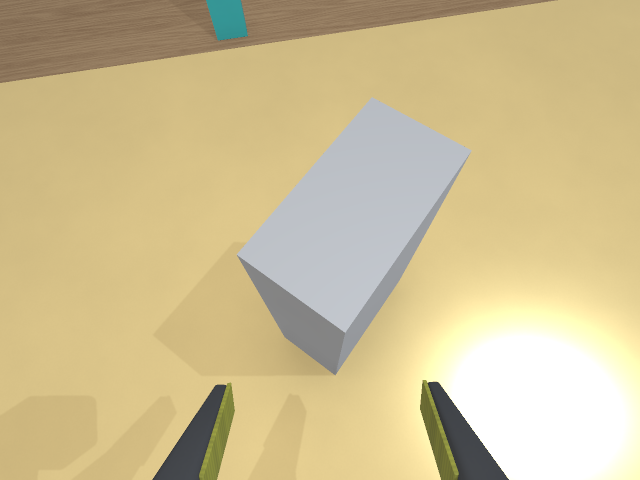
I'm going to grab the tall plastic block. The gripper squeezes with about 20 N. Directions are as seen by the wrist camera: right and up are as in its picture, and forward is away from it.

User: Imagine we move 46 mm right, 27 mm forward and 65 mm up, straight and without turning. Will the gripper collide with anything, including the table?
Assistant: Yes.

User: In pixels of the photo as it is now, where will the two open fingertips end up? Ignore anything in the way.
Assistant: [372, 194] and [526, 191]
